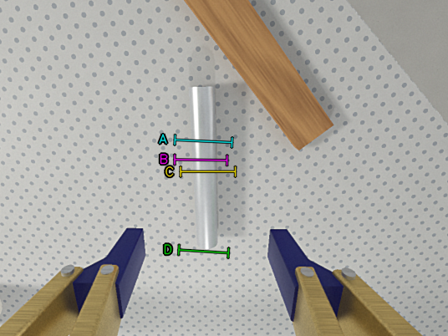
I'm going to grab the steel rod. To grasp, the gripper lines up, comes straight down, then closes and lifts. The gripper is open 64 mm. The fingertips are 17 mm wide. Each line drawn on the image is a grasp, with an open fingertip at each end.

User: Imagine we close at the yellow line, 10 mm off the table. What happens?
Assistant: It's held firmly, and lifts cleanly.
